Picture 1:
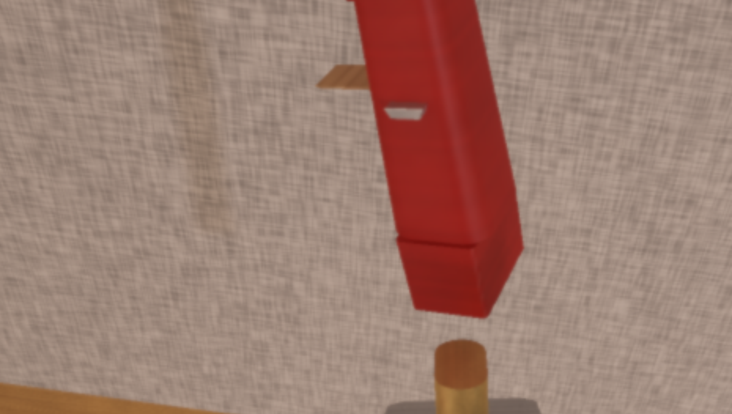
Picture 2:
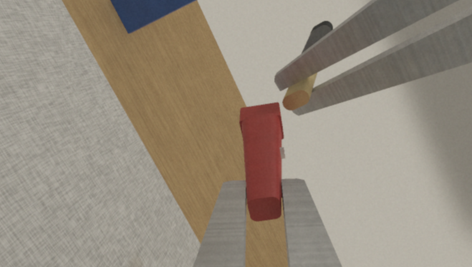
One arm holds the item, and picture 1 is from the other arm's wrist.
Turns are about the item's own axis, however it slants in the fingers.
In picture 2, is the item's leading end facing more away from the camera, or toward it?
away
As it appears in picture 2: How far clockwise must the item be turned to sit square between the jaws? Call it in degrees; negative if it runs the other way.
+8
